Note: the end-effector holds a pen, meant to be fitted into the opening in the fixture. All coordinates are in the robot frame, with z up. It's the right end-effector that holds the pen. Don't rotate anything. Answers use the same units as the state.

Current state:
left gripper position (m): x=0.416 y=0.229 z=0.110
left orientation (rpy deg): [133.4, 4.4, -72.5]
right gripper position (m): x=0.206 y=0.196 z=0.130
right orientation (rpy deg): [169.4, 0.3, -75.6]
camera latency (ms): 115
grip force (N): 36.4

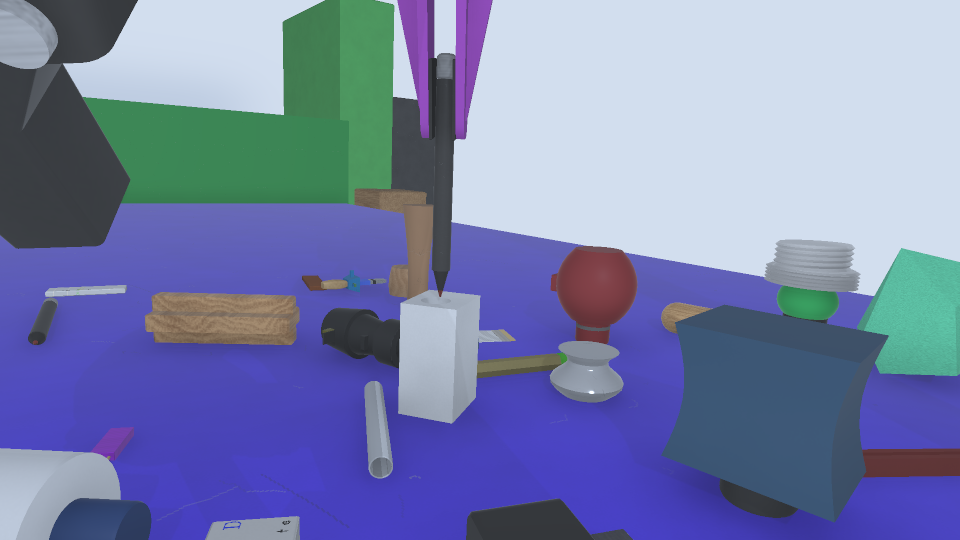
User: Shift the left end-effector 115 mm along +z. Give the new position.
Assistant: x=0.416 y=0.229 z=0.225
